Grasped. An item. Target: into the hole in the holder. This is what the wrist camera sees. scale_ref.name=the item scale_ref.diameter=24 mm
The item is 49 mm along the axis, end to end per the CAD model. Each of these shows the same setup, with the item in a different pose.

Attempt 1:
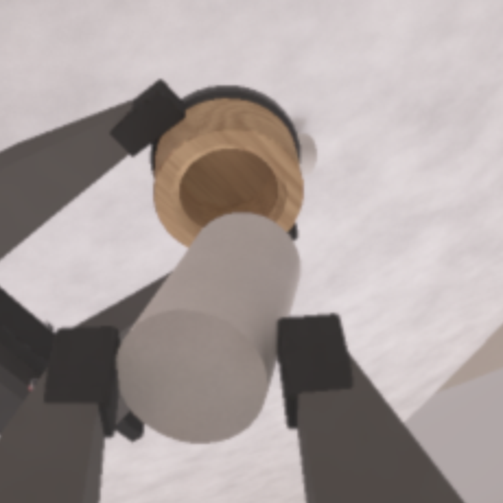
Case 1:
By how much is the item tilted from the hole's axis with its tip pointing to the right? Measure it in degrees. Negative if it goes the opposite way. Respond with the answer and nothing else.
12
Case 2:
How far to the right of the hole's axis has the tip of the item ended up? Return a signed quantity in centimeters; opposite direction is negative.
0.2
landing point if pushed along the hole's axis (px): (237, 196)
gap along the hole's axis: 2.9 cm

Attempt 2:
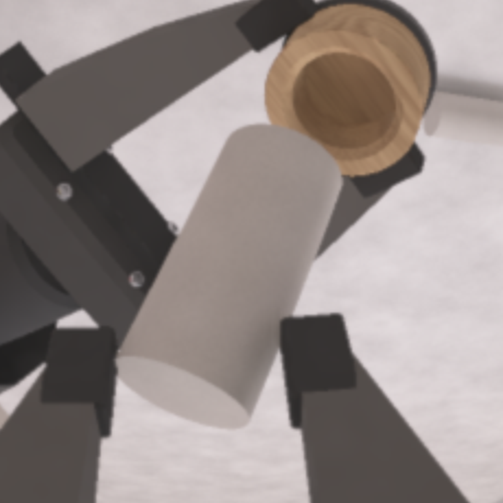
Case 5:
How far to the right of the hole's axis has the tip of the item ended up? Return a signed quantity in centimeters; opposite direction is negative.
-0.5
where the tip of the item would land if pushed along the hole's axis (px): (320, 97)
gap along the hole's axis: 3.2 cm

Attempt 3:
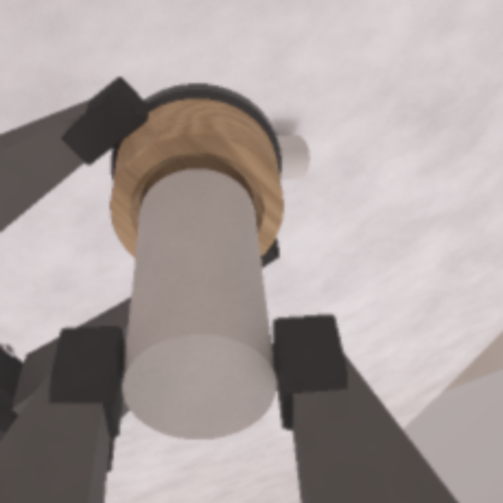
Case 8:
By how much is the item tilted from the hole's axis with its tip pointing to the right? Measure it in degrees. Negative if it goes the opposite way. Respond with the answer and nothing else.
0
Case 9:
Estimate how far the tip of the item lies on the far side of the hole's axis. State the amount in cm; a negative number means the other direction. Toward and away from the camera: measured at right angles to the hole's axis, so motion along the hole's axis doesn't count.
0.0
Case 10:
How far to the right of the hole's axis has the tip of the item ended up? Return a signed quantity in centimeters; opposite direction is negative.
0.0
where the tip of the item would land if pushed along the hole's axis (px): (197, 211)
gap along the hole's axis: 0.3 cm

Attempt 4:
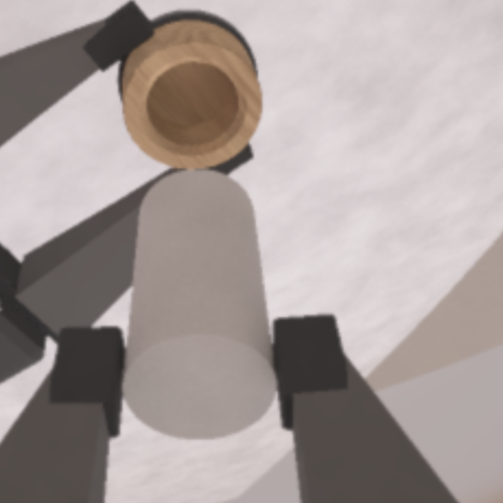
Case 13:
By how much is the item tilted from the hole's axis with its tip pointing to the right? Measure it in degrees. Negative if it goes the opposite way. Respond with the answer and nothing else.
4
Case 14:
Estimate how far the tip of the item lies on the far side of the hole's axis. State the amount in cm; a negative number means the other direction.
0.3
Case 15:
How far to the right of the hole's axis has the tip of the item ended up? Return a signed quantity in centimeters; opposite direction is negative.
-0.3
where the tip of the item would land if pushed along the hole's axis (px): (181, 119)
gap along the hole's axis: 4.8 cm
